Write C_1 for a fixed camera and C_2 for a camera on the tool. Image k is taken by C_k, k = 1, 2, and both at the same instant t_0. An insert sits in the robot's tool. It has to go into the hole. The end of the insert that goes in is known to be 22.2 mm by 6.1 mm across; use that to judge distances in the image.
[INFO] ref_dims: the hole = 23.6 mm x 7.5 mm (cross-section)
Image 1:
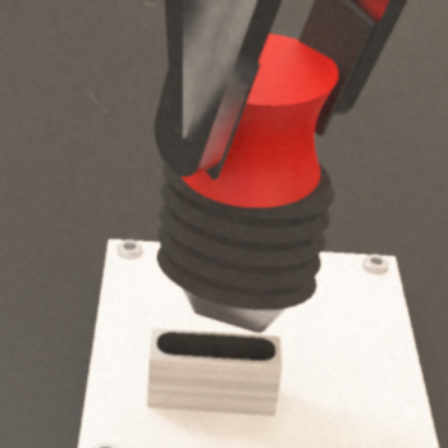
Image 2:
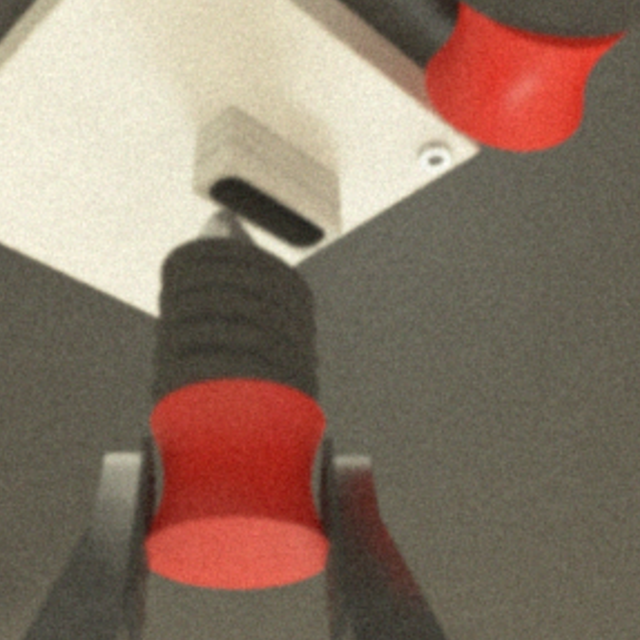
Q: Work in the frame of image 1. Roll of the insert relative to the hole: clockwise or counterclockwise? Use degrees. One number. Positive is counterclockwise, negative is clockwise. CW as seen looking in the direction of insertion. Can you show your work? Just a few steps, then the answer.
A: Across its tip, its midline runs from (193, 306) to (266, 328)
Matched to the hole, that would run from (190, 314) to (268, 320)
So it's rolled about 20° clockwise
Answer: -20
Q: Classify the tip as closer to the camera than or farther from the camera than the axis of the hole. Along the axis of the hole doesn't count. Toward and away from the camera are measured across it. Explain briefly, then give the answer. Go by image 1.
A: Image 1: tip at (229, 317), hole at (216, 346)
Image 2: tip at (239, 238), hole at (268, 214)
Let g be the gap along the axis, d the offset away from image 1's camera, and s the offset to the right in image 1
s ≈ 2.0 mm
In image 1 it looks 5.9 mm out along the axis: 0.78 g + 0.63 d = 5.9
In image 2 it looks -4.7 mm across the axis (right is positive): -0.72 d - 0.7 s = -4.7
Solving: g = 3.9 mm, d = 4.6 mm
Answer: farther
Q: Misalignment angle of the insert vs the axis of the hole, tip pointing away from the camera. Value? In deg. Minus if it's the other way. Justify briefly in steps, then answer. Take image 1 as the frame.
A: Tip at (229, 317)
50 mm back along its center line: (258, 90)
If it were straight, that would be at (256, 83)
The difference has a component of 6.4 px closer to the camera
At about 2.6 px/mm, that's 6.4 / 2.6 = 2.5 mm
Its back end leans asin(2.5 / 50) = 3° that way, so its tip points farther from the camera
Answer: 3
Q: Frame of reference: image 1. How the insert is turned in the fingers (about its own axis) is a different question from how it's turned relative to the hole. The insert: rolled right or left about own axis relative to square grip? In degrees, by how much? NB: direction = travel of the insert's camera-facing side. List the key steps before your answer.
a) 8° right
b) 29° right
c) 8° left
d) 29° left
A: Across its tip, its midline runs from (193, 306) to (266, 328)
Square in the fingers, that would run from (204, 297) to (255, 338)
So it's rolled about 29° right
Answer: b
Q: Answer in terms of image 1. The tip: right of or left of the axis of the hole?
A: right
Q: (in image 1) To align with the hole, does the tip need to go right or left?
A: left
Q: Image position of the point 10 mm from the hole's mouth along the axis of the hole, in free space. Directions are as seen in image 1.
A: (220, 305)
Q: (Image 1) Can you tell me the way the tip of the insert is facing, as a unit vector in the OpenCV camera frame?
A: [-0.02, 0.75, 0.66]
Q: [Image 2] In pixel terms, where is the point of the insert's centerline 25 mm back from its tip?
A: (238, 366)
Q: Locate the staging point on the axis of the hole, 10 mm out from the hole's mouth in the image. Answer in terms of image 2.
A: (267, 262)
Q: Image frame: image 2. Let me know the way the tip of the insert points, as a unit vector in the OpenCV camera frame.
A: [0.00, -0.80, 0.60]
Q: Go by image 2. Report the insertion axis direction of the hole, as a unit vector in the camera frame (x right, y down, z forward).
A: [0.03, -0.82, 0.57]
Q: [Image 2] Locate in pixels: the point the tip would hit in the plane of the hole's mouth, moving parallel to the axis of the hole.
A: (240, 220)
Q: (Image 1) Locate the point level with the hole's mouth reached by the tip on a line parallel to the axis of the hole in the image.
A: (227, 333)
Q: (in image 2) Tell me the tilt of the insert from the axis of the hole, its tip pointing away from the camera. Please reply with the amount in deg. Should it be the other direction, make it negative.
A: 2
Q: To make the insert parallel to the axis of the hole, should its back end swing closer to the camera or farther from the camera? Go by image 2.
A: farther
